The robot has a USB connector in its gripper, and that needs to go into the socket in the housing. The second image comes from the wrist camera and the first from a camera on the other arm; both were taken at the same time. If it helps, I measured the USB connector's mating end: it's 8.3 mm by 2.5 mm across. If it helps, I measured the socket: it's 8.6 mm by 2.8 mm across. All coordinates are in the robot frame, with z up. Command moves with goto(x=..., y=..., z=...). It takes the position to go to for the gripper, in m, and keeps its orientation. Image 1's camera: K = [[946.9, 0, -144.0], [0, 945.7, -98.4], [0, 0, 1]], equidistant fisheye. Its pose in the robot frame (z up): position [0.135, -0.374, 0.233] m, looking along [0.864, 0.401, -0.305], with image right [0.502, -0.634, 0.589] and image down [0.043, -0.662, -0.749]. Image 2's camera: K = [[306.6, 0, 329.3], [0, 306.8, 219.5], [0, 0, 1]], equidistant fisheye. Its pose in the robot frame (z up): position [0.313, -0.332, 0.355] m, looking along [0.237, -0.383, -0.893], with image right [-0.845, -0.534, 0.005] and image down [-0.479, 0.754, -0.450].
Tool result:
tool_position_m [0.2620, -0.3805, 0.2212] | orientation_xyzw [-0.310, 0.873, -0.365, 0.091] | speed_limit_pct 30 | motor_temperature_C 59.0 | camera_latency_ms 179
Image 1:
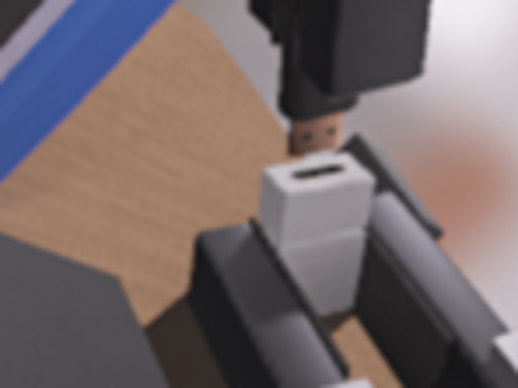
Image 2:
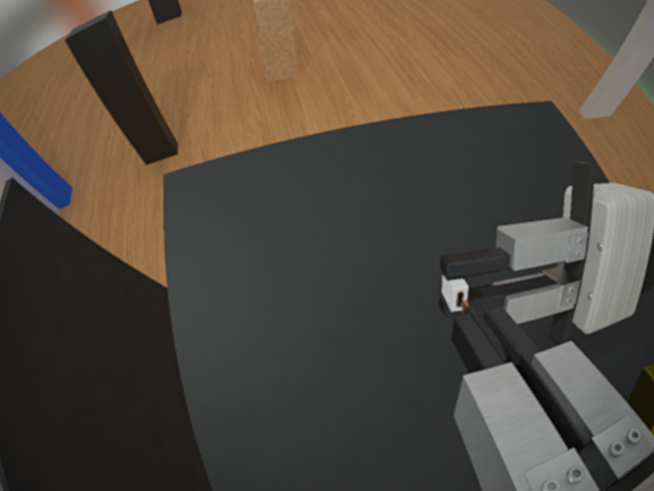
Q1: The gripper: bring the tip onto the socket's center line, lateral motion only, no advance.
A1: goto(x=0.2638, y=-0.3810, z=0.2223)
